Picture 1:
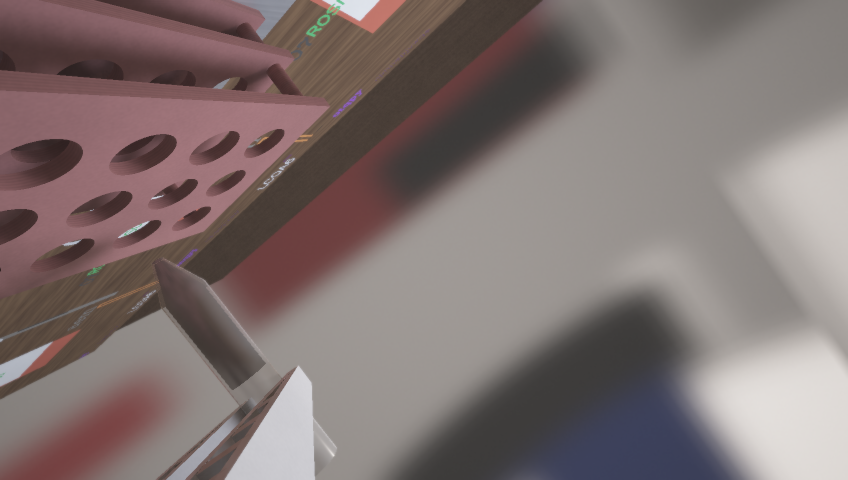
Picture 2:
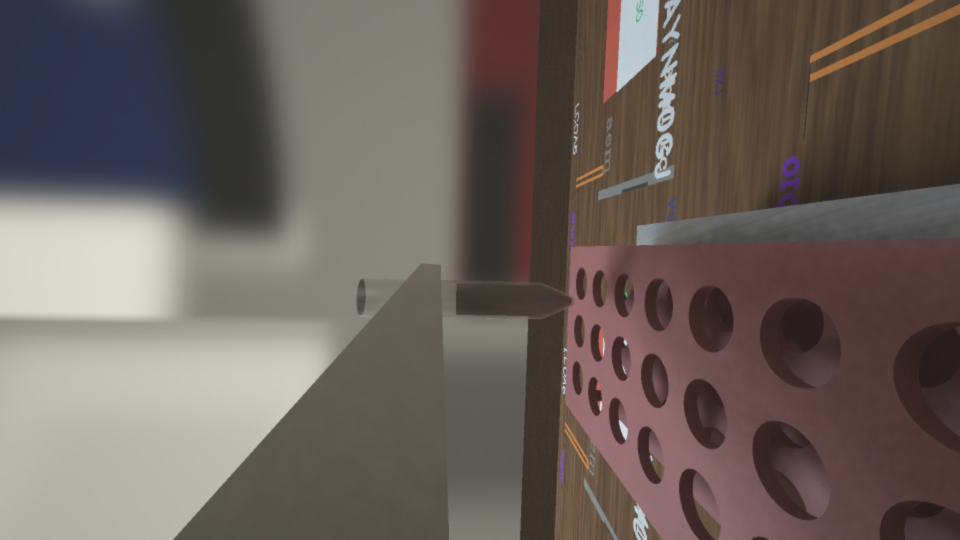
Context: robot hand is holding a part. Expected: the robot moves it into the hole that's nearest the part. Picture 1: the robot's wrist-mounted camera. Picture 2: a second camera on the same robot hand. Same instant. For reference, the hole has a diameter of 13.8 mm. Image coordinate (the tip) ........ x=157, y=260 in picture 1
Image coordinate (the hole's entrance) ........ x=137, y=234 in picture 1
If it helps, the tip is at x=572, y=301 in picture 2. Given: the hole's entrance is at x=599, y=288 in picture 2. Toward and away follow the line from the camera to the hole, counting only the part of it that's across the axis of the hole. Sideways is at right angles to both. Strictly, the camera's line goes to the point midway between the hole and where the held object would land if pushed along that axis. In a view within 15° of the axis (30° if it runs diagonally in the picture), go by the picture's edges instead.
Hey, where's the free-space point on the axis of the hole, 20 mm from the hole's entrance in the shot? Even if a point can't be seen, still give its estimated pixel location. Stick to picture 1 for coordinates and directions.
x=181, y=289

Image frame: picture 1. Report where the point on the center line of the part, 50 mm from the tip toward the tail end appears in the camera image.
x=268, y=400

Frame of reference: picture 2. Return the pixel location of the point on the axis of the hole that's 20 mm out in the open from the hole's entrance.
x=545, y=287

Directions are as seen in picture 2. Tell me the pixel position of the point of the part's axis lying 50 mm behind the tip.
x=430, y=298

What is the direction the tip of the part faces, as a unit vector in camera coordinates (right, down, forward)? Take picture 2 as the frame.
[1.00, 0.02, 0.07]

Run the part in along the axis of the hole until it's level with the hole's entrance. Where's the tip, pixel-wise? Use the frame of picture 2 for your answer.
x=603, y=301

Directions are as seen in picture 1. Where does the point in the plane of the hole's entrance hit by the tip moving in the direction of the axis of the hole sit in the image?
x=132, y=229

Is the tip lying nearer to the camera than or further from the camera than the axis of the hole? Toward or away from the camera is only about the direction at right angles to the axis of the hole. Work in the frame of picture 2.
nearer

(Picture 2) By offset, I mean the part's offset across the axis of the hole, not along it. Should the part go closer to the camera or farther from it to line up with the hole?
Farther

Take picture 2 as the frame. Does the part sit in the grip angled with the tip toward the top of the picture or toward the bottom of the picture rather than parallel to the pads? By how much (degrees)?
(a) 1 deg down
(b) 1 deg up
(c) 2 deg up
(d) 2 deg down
c

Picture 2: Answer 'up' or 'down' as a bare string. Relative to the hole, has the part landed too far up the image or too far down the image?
down

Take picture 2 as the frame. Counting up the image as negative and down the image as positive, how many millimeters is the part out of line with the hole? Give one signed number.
+4.7 mm

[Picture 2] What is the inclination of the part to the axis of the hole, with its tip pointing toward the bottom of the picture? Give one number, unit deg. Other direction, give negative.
0

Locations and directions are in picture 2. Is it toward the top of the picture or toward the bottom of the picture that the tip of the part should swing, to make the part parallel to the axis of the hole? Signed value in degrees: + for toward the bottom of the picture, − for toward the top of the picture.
0
